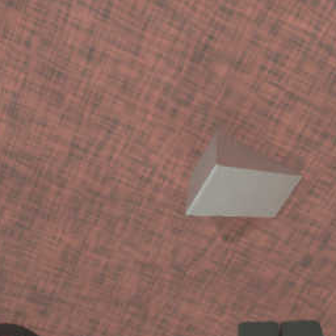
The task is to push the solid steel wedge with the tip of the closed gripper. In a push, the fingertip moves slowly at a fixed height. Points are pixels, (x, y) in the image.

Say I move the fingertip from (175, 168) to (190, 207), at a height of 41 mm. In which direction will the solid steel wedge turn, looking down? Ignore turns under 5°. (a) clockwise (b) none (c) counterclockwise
c
